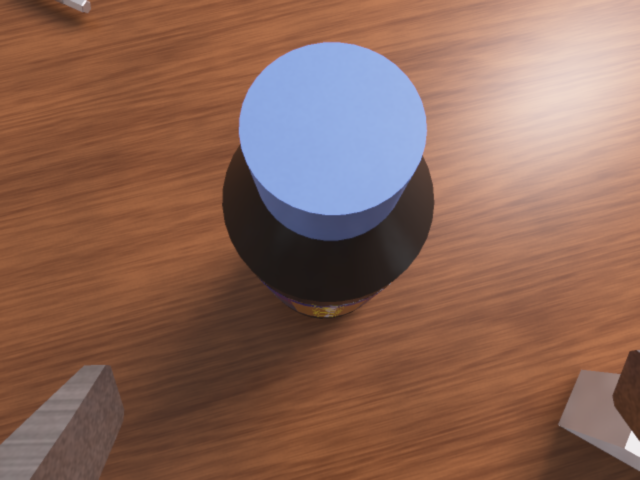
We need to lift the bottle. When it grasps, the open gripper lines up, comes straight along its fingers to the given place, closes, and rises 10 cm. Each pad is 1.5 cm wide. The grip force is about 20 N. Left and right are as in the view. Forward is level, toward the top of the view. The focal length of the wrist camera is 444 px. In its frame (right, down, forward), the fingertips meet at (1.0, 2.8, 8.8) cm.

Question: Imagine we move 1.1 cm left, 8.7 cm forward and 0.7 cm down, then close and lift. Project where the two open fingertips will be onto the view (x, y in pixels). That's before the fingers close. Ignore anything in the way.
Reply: (120, 29) and (507, 20)

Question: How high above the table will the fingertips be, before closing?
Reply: 7.2 cm

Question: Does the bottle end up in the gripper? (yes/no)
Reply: yes

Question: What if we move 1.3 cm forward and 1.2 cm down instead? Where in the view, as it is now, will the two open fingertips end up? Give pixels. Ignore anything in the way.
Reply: (145, 322) and (578, 310)

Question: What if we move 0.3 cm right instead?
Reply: (134, 388) and (637, 374)
